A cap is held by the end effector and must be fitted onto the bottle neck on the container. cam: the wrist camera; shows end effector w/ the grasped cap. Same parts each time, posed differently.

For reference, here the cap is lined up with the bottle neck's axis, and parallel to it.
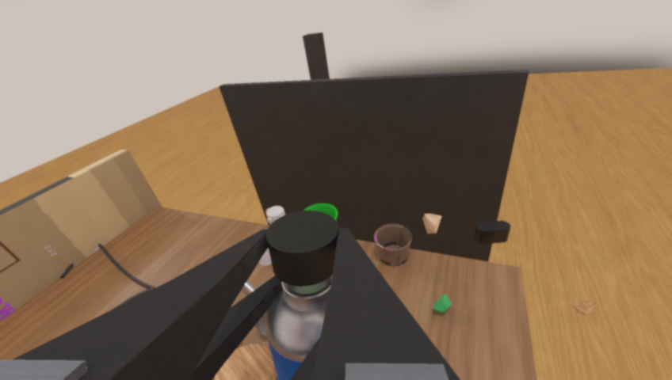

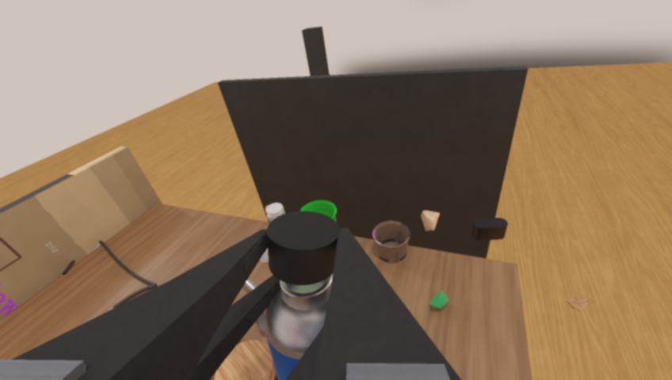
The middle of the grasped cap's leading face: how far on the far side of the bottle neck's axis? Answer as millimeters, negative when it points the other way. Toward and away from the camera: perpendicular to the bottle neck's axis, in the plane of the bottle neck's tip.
-3.2

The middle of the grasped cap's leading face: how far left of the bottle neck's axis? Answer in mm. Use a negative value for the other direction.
0.5

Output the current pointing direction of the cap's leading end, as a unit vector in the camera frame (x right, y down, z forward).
[-0.07, 0.91, 0.41]

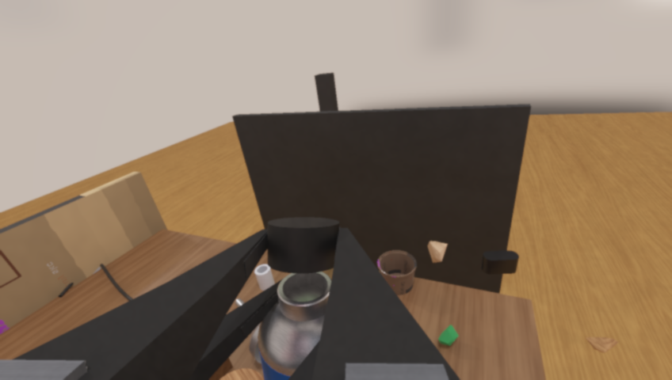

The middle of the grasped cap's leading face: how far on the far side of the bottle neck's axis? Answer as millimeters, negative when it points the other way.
-2.0

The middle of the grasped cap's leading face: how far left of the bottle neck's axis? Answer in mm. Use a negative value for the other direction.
-0.2

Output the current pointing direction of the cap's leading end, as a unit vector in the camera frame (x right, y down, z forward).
[-0.01, 1.00, 0.04]

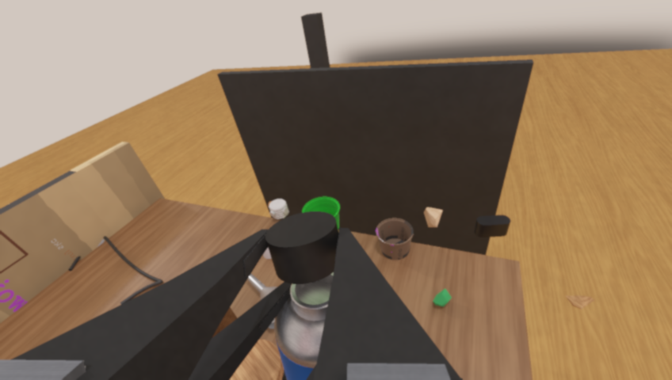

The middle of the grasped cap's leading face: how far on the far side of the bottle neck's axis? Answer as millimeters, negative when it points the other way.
-1.9

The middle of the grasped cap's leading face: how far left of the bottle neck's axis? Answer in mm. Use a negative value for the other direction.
1.7

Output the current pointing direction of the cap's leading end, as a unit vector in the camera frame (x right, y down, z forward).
[0.17, 0.92, 0.35]
